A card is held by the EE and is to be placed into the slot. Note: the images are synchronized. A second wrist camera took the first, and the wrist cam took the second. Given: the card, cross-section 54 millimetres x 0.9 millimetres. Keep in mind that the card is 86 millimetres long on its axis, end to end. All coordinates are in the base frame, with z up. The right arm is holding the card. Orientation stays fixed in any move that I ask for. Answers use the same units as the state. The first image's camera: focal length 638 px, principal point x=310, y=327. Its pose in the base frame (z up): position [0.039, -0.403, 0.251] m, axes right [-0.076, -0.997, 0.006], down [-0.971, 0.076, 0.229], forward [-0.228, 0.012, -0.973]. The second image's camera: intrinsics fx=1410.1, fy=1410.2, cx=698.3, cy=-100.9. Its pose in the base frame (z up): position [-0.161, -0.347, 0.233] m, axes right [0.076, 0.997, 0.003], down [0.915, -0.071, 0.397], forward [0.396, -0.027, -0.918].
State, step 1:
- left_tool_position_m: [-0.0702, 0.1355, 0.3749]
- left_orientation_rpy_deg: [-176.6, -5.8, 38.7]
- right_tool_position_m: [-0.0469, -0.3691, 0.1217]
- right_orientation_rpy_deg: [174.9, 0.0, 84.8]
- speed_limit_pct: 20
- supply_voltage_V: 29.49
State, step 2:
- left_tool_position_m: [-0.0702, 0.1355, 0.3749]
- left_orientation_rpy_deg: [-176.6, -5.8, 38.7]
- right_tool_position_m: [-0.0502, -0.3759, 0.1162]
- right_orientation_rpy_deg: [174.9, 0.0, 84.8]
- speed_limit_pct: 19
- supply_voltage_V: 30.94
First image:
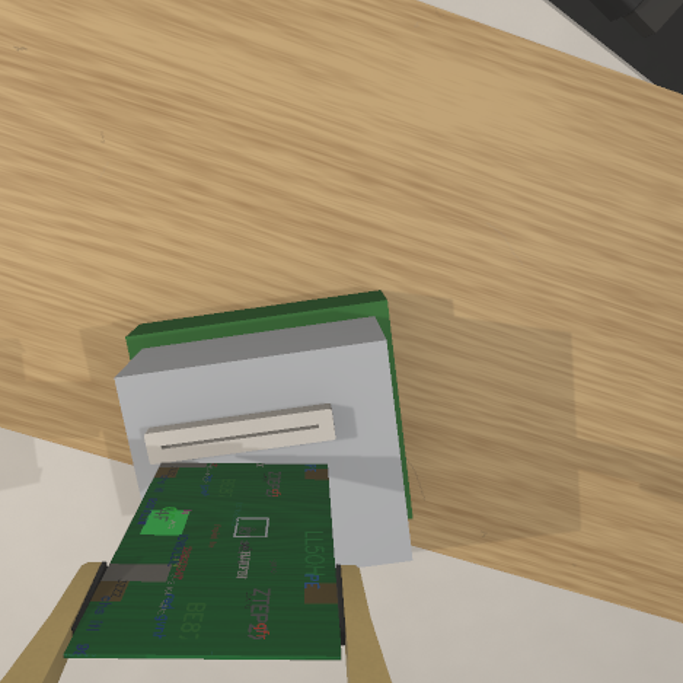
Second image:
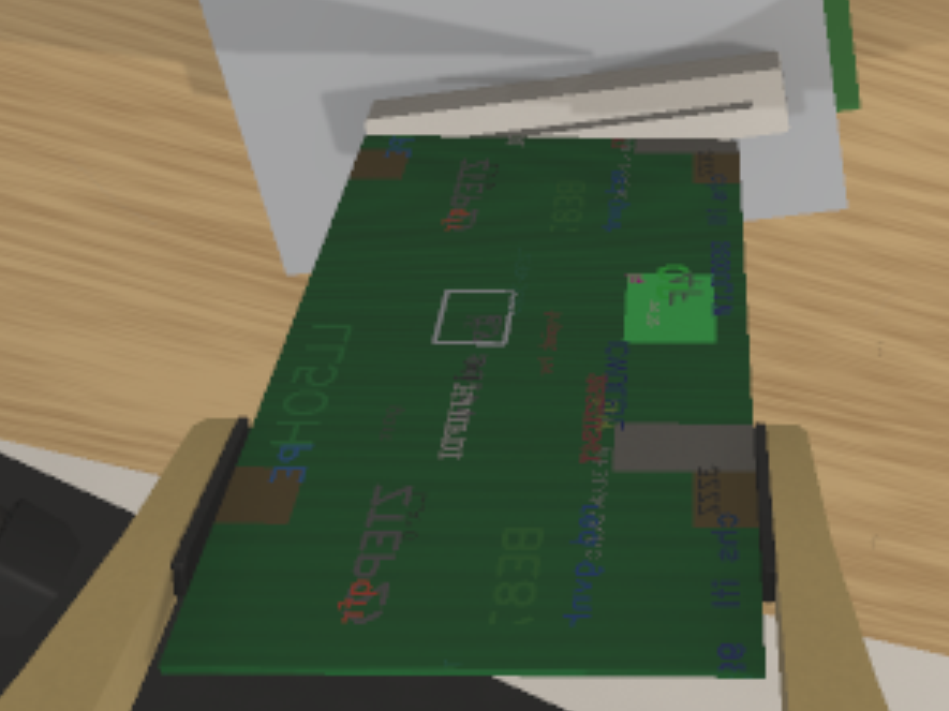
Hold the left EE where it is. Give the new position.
[-0.0702, 0.1355, 0.3749]
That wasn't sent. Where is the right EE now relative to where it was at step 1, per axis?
[-0.0033, -0.0068, -0.0055]
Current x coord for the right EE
-0.0502
